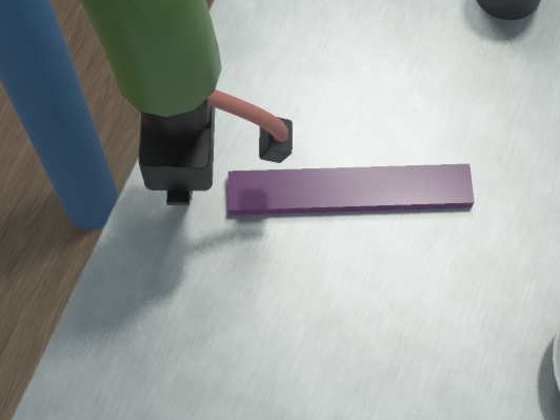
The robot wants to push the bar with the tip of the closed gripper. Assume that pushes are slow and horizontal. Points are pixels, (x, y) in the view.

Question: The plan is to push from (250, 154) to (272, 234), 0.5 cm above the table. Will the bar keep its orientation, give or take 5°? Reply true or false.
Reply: false
